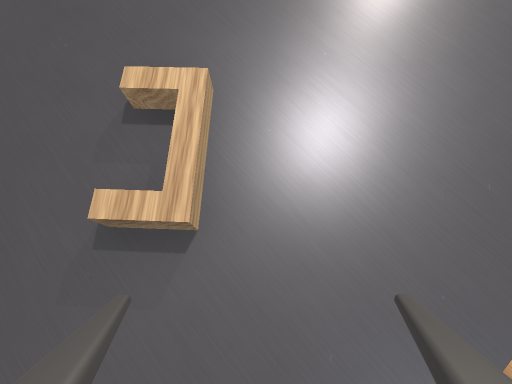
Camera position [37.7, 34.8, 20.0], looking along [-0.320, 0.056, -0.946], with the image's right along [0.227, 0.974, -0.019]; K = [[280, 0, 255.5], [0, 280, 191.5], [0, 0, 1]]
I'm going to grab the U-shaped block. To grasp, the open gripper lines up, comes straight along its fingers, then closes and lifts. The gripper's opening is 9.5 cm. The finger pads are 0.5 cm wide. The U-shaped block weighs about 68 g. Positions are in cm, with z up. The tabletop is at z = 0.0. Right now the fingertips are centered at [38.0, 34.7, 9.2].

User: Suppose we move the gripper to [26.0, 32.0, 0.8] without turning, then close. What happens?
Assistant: It's held firmly, and lifts cleanly.

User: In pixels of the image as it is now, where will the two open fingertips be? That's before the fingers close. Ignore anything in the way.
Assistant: [131, 142] and [253, 140]

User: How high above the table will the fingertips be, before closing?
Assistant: 0.8 cm

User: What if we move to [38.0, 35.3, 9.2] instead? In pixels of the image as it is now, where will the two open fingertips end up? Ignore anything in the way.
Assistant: [147, 294] and [410, 293]

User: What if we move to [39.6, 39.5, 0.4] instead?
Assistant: [266, 302] and [414, 302]
